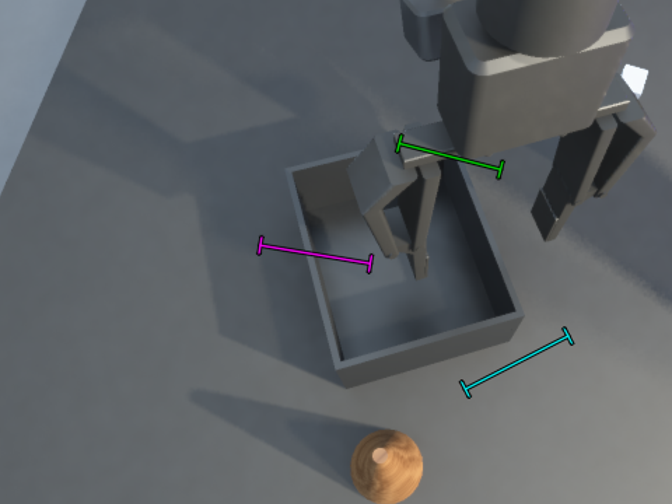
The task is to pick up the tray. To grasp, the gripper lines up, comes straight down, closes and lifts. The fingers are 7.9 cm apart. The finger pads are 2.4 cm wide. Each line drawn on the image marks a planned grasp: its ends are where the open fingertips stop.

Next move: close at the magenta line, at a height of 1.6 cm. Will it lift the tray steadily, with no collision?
Yes
